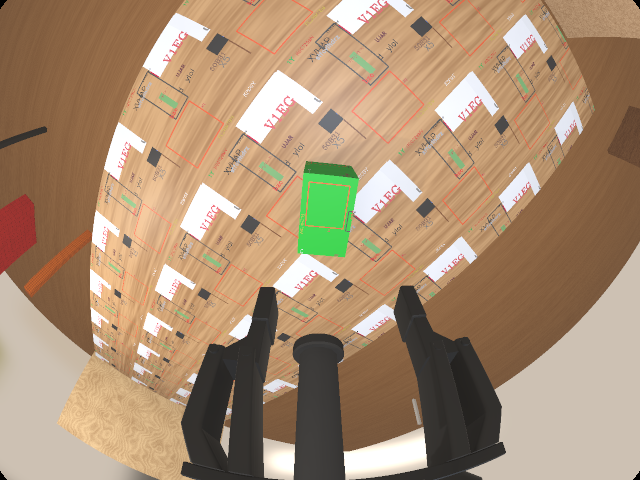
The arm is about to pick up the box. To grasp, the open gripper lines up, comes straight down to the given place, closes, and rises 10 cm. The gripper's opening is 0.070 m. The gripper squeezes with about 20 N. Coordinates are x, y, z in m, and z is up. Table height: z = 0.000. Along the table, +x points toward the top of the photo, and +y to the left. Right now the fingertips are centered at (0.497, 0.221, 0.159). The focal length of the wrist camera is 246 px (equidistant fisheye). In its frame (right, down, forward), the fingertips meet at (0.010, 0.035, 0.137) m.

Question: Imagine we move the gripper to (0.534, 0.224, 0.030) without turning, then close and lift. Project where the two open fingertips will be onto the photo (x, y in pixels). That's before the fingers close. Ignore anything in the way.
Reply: (290, 177) and (362, 177)

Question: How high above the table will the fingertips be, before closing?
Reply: 0.030 m

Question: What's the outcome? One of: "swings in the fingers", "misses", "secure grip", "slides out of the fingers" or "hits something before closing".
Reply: secure grip
